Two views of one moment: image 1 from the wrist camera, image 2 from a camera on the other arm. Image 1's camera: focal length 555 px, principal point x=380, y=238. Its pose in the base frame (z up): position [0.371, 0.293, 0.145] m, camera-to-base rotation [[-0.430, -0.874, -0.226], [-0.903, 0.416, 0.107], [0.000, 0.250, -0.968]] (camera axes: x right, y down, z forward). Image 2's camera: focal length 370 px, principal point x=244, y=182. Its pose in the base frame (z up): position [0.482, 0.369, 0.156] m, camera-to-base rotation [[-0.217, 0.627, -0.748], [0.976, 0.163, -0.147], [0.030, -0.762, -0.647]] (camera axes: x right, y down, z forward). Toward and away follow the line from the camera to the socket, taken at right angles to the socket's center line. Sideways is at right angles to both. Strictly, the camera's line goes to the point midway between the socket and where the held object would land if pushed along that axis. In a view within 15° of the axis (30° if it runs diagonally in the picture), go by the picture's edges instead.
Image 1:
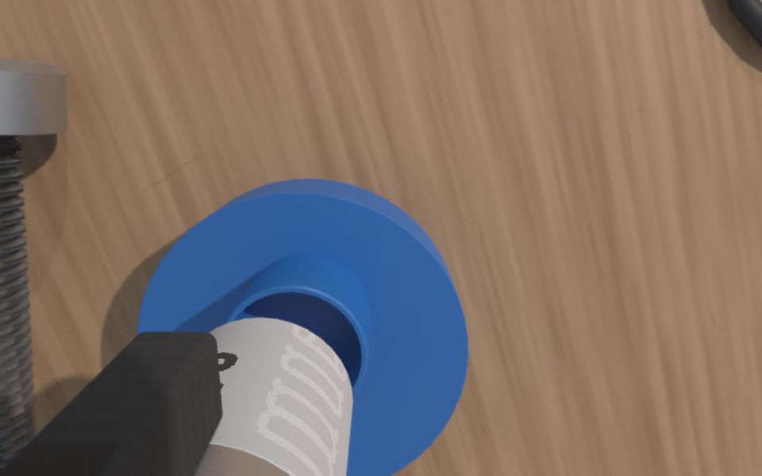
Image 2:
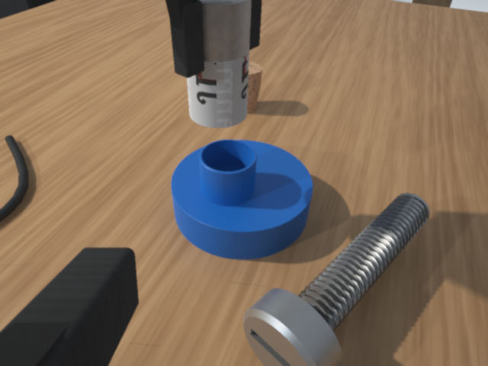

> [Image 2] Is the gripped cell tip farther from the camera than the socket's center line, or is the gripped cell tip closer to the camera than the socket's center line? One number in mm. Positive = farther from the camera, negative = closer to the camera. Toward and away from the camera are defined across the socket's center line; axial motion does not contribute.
-5
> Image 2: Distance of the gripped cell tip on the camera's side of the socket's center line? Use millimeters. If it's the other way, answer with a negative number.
5
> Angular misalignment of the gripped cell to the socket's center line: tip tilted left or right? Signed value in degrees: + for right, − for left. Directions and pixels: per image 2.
0
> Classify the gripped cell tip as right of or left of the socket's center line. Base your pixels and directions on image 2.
Left
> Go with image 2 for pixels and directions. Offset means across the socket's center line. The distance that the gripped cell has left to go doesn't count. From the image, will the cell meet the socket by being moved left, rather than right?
No
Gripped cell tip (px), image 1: x=265, y=398
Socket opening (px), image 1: x=293, y=356
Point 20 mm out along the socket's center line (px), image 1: x=274, y=413
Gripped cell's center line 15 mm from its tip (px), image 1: x=240, y=463
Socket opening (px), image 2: x=228, y=155
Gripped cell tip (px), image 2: x=218, y=113
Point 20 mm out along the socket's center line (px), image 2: x=228, y=121
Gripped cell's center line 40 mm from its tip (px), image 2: x=216, y=21
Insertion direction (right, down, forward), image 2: [-0.03, 0.76, 0.65]
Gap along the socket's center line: 27 mm
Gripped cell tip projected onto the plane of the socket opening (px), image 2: x=219, y=160
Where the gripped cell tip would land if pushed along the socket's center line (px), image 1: x=292, y=325
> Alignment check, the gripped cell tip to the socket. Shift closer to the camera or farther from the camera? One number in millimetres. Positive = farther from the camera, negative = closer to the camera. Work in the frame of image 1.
6
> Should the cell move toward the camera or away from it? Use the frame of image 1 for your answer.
away
